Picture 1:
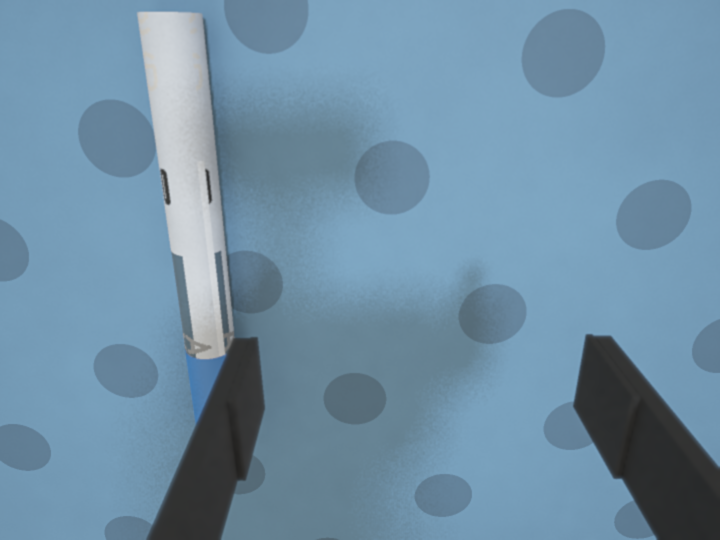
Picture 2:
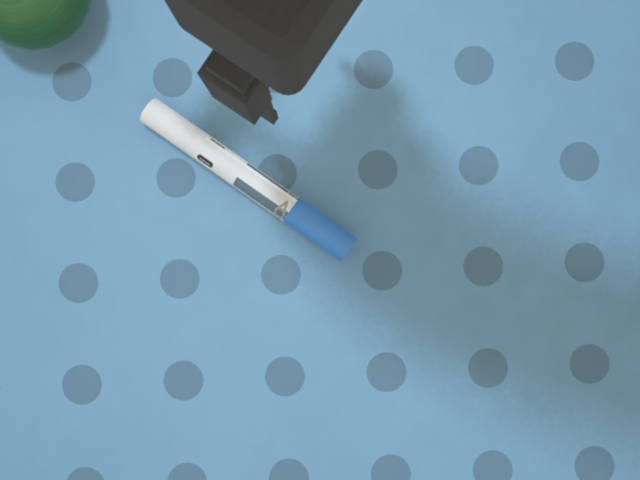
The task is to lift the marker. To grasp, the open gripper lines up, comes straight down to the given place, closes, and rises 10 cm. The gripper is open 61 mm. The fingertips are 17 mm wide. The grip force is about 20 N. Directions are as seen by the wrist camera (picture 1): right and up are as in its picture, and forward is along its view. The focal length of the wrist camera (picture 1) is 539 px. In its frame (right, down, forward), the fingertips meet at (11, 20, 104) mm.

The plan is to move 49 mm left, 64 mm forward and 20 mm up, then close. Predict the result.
It's held firmly, and lifts cleanly.

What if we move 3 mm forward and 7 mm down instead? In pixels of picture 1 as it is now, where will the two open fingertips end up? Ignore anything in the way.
(264, 404) and (572, 402)

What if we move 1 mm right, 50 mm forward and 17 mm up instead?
(296, 280) and (510, 278)
